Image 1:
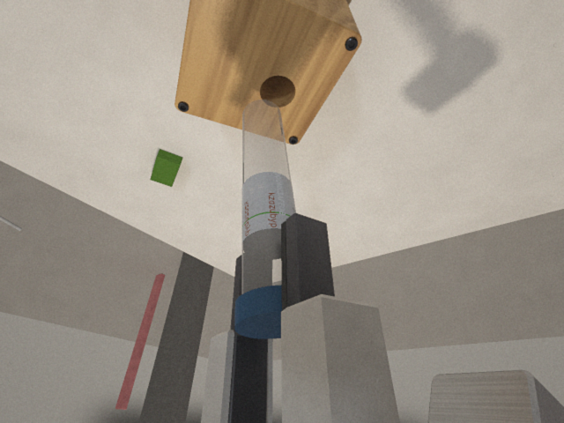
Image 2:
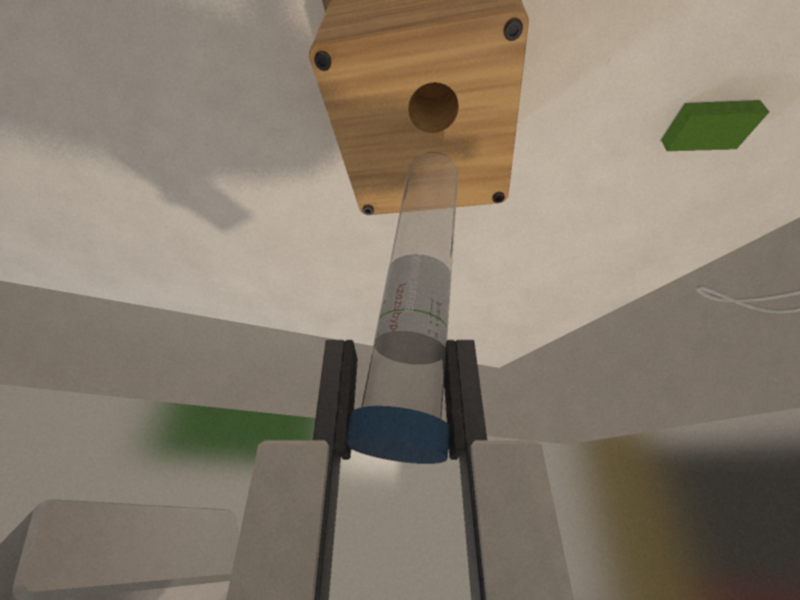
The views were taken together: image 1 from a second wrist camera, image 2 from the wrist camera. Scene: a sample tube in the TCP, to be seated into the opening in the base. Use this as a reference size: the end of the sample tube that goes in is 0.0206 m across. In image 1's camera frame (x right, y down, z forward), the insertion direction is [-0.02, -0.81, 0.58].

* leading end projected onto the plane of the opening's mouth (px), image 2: [432, 132]
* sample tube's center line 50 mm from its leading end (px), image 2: [420, 268]
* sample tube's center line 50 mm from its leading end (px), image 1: [266, 184]
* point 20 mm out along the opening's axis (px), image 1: [278, 113]

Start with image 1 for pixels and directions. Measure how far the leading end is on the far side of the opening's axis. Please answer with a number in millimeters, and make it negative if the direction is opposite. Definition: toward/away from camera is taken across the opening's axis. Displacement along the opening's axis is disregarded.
-5.1

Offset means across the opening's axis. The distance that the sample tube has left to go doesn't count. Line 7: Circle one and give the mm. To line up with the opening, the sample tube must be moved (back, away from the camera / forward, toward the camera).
Back, away from the camera, 5.1 mm
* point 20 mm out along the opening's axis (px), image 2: [433, 135]
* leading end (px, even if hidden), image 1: [261, 116]
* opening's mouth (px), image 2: [433, 109]
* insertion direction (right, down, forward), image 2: [0.04, -0.83, 0.55]

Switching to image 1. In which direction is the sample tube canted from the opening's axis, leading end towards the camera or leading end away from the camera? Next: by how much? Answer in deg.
away, 4°

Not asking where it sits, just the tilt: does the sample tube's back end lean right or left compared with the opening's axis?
right

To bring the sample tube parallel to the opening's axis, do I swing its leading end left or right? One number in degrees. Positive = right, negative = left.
3
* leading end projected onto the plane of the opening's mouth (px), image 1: [262, 84]
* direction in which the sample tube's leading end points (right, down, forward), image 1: [-0.07, -0.76, 0.64]
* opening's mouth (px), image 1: [277, 92]
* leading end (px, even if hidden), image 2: [433, 173]

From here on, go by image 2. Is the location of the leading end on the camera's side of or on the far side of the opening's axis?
far side
